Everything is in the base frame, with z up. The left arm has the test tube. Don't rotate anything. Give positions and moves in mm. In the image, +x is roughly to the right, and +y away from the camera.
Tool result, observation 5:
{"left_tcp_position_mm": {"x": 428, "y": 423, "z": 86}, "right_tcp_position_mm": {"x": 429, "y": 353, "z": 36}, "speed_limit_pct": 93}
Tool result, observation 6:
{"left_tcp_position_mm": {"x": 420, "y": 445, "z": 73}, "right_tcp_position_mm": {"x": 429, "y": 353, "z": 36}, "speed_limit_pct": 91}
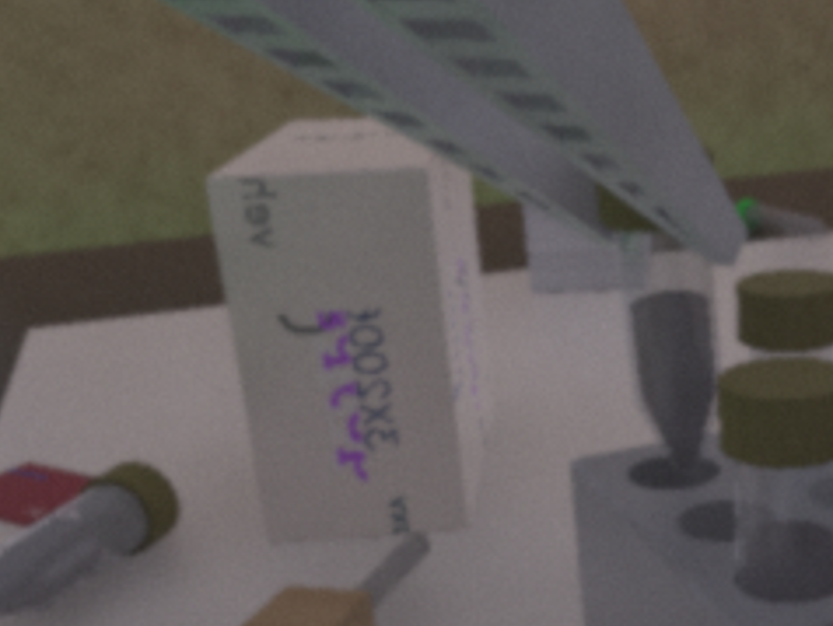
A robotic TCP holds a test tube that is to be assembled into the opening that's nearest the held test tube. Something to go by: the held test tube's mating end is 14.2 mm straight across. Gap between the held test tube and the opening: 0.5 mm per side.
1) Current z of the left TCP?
73 mm

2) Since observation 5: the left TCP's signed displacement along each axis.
{"x": -8, "y": 22, "z": -13}
